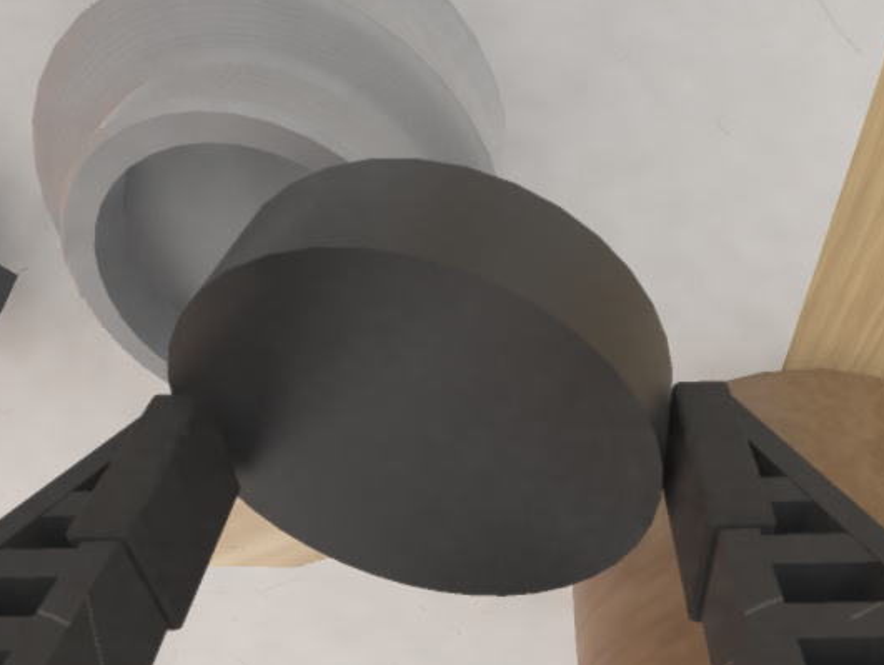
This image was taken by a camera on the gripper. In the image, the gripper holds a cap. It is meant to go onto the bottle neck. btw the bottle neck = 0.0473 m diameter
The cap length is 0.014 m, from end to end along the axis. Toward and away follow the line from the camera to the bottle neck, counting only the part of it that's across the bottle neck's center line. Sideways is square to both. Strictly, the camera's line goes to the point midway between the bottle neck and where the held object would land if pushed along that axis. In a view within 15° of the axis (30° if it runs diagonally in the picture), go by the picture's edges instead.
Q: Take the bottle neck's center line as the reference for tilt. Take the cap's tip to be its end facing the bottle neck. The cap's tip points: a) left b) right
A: b

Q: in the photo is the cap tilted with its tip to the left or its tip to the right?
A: right

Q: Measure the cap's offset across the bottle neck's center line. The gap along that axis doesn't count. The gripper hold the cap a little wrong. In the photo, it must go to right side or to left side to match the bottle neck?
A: Left side

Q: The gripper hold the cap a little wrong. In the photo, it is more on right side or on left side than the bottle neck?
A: Right side

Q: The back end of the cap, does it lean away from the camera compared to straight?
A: Yes
